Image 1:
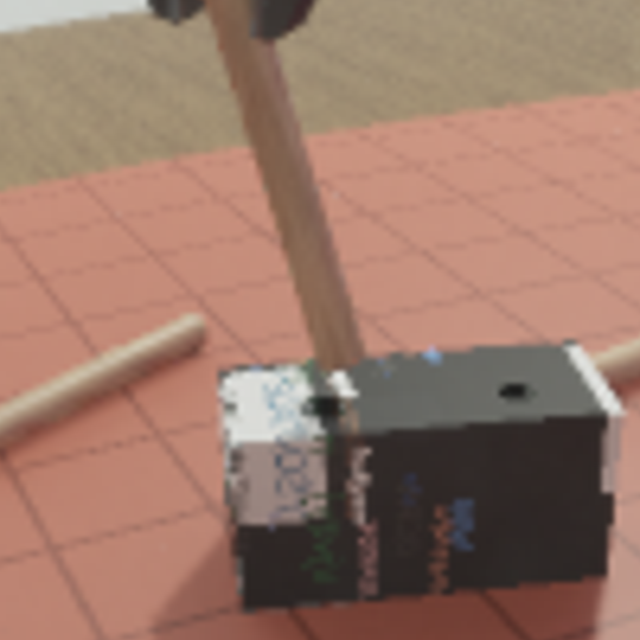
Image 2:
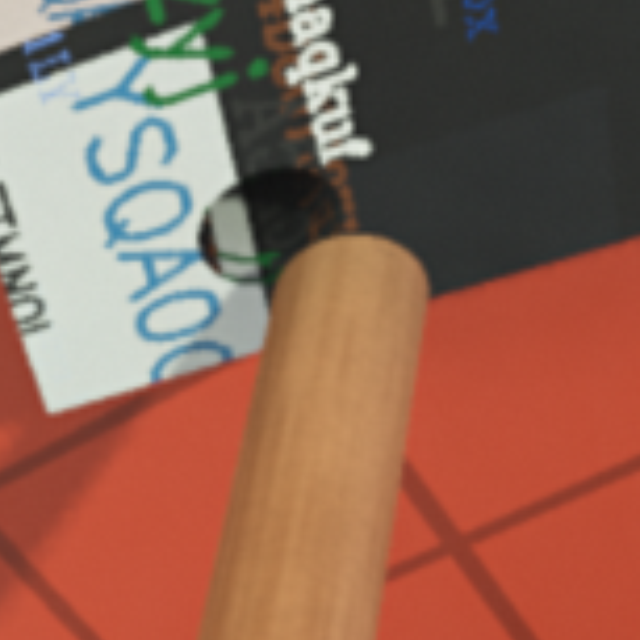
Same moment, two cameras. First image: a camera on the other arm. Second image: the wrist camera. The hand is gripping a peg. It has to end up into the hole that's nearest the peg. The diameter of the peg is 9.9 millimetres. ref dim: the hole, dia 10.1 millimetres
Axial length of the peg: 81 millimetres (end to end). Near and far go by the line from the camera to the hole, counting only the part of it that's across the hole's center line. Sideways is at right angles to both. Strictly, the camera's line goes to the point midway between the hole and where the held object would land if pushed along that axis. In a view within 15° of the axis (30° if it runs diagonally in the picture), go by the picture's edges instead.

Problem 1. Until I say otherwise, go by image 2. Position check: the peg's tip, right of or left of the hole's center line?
right
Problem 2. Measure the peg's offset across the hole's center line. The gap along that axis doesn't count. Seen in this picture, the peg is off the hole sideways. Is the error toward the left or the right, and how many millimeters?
Toward the right, 4.0 mm
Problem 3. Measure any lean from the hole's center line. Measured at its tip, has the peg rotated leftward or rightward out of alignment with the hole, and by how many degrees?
Rightward, 13°
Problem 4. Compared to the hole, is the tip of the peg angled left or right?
Right.
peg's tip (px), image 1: x=342, y=360
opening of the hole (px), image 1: x=323, y=408
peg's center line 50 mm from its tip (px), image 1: x=268, y=112
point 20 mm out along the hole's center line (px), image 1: x=320, y=314
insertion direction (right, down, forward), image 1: [0.07, 0.82, 0.56]
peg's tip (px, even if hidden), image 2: x=350, y=293
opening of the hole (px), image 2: x=269, y=227
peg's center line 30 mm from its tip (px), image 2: x=296, y=580
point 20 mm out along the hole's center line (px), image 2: x=310, y=406
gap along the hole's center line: 9.9 mm
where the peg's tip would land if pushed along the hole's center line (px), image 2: x=328, y=208
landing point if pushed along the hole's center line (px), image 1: x=343, y=406
